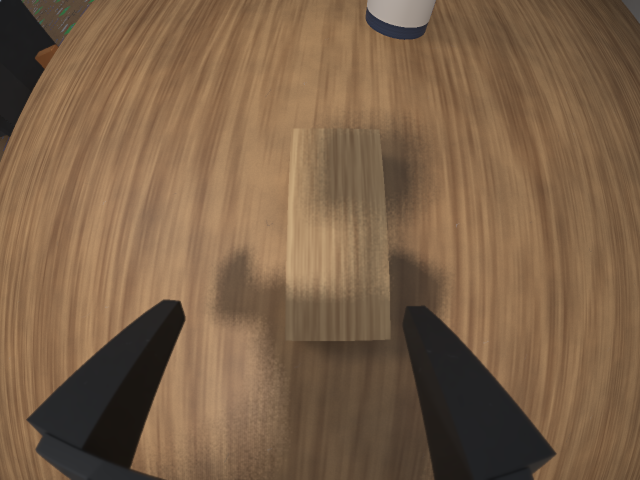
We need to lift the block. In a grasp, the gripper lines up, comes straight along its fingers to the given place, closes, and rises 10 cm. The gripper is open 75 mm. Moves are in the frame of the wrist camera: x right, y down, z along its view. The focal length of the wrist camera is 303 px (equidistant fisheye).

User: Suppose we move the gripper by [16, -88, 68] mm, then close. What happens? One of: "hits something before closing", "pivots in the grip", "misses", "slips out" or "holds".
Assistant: misses

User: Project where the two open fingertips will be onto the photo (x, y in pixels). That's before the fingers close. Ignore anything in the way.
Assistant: [265, 128] and [395, 130]
